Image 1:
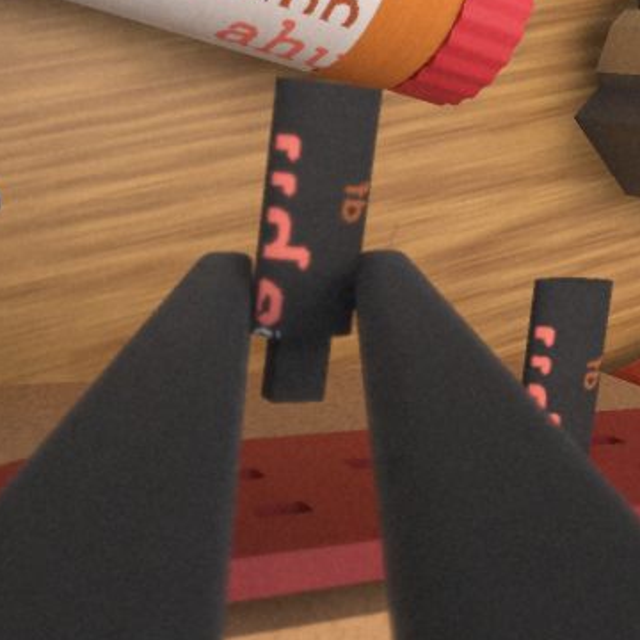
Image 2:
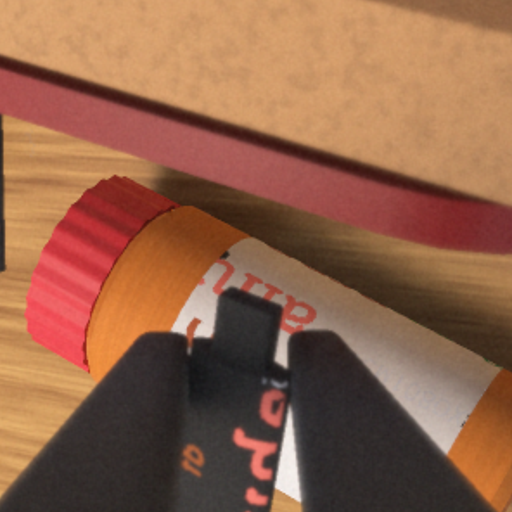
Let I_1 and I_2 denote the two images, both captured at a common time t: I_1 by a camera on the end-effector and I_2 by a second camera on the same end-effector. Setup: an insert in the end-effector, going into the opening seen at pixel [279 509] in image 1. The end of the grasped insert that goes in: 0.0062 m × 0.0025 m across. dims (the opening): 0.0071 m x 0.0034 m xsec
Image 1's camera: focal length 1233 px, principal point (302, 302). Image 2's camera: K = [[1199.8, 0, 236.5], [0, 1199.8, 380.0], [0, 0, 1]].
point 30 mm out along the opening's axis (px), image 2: (237, 401)
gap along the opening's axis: 13.8 mm
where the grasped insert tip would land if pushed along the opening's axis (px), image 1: (280, 529)

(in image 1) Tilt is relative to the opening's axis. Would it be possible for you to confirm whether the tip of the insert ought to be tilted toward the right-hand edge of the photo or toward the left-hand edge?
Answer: It ought to be tilted toward the right-hand edge.

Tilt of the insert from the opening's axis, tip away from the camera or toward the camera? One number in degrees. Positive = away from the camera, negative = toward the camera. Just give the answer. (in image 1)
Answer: 0

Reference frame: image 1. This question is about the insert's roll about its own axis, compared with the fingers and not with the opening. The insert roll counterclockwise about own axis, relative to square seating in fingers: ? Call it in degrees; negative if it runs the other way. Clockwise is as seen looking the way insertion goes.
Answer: 30
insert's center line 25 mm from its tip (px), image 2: (221, 497)
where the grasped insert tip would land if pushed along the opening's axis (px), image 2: (265, 168)

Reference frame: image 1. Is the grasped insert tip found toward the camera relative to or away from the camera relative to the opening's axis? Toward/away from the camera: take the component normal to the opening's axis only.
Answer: toward

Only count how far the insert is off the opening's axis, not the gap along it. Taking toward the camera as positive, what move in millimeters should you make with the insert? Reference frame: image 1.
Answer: -5.9 mm
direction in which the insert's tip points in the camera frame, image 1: [-0.12, 0.98, 0.18]
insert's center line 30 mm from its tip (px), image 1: (329, 98)
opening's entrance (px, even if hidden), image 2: (266, 143)
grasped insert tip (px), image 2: (250, 300)
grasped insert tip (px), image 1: (292, 399)
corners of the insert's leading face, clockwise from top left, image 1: (259, 396), (312, 394), (325, 401), (271, 403)

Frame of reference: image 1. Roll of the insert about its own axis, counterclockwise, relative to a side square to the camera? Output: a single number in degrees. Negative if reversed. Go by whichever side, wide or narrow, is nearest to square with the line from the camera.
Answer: 31
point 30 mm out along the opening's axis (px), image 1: (304, 231)
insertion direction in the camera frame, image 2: [0.09, -0.83, -0.55]
